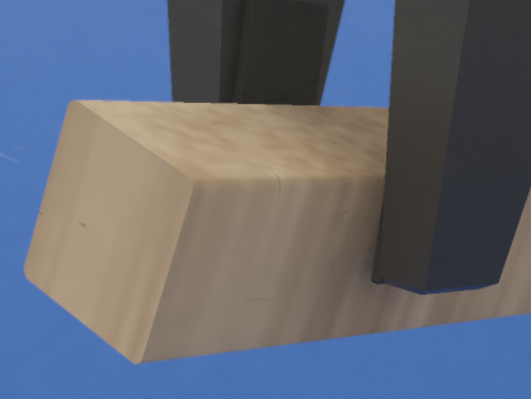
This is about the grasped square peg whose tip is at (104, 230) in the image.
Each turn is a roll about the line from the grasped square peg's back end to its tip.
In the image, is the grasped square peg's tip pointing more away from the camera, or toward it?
toward

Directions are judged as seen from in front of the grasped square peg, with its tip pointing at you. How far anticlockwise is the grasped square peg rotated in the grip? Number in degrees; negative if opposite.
-13

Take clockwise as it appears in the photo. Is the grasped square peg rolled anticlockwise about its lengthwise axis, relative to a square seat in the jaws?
no

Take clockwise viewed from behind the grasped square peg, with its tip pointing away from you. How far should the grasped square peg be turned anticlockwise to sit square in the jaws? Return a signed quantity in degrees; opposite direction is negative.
-13
